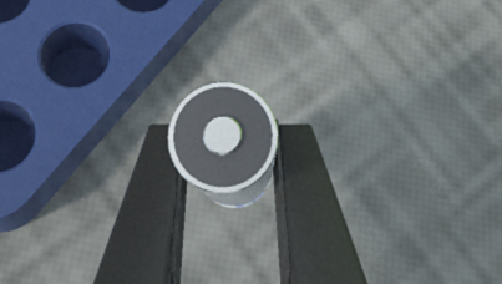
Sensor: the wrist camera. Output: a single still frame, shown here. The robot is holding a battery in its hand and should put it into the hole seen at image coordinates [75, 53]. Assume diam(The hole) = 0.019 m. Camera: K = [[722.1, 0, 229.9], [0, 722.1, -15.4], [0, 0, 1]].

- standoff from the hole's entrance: 11.6 mm
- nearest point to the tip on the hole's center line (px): (72, 37)
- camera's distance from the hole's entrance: 20.6 cm
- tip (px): (235, 169)
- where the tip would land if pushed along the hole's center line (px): (229, 179)
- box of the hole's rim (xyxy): [40, 22, 109, 86]
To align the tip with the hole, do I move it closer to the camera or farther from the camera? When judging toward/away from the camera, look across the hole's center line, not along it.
farther
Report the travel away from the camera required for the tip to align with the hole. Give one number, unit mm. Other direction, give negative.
30.5
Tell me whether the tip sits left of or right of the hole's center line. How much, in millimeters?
45.2 mm right
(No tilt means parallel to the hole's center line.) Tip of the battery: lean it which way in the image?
Left
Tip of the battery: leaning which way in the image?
Right
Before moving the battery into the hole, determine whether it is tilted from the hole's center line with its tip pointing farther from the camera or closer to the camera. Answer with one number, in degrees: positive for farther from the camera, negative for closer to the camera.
8
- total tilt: 12 deg
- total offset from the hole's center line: 54.5 mm
